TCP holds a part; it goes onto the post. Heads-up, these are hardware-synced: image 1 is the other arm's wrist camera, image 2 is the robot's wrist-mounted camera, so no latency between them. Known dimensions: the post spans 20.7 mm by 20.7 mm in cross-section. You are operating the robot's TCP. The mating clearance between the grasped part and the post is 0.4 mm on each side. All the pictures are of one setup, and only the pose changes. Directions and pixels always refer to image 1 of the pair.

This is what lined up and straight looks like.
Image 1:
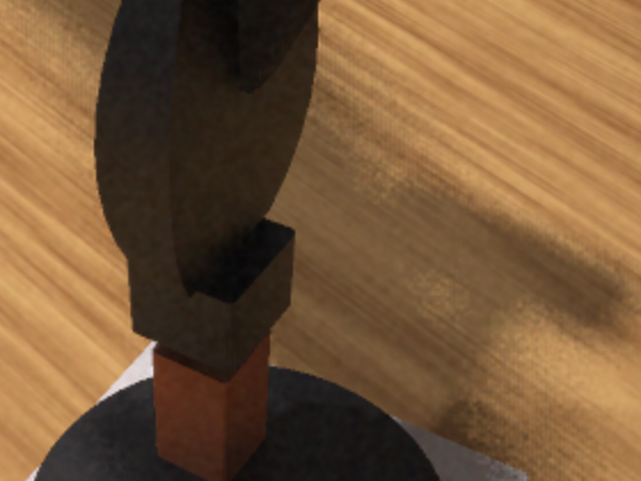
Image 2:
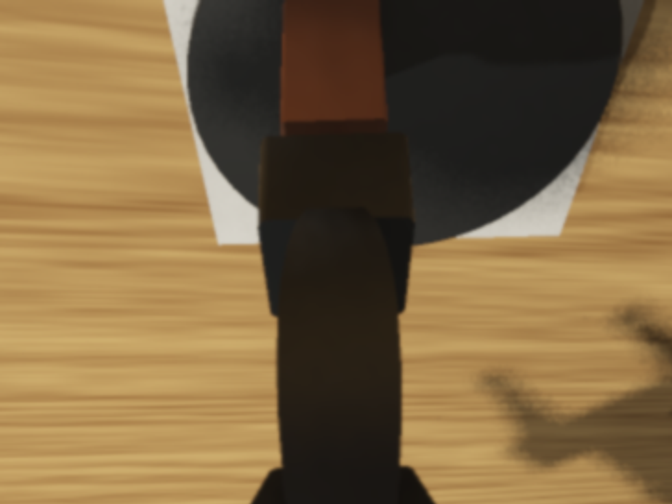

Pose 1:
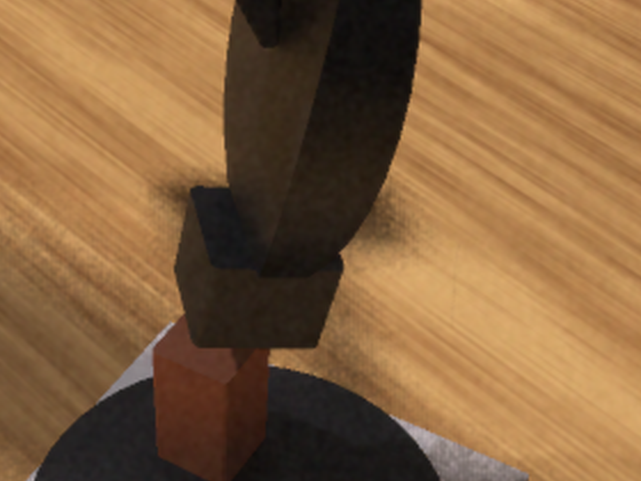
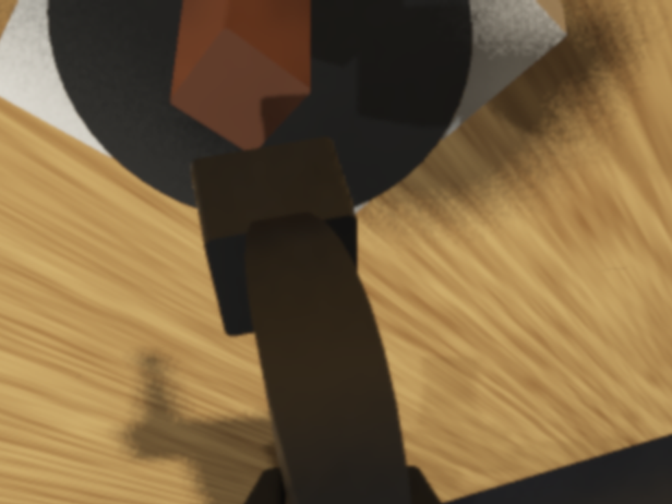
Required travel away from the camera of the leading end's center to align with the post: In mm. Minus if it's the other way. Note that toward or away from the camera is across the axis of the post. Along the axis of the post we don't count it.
8.9
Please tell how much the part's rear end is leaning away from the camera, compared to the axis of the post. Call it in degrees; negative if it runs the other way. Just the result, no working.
3.8
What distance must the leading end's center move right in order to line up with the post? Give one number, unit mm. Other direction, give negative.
-7.1
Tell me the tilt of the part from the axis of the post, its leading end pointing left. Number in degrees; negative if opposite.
10.9
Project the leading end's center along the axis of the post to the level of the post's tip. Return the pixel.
x=242, y=367
